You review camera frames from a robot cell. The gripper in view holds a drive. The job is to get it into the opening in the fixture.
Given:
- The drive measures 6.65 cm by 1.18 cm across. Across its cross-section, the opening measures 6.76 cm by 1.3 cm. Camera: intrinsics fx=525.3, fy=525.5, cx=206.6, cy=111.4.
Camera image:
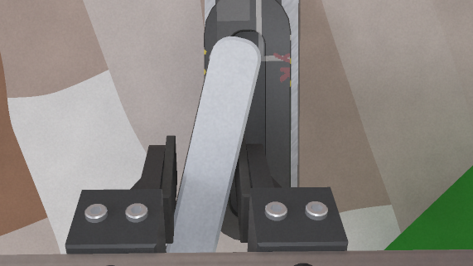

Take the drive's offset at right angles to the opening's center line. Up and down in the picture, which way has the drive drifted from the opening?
Down
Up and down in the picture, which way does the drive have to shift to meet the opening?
Up
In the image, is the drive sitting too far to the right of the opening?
No
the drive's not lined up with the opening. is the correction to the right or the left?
to the right
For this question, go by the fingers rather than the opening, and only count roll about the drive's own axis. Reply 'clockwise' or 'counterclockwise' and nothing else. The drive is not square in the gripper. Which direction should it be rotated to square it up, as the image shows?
counterclockwise
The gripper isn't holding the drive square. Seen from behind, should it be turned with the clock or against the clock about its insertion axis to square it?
It should be turned against the clock.
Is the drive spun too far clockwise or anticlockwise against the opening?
clockwise
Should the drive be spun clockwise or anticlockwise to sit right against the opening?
anticlockwise
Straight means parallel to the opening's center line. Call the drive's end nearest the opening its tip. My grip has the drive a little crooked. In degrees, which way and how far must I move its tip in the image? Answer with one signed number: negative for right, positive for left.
-10°
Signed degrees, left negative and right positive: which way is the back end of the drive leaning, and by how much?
+10°
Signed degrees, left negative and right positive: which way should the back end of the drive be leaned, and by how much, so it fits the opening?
-10°
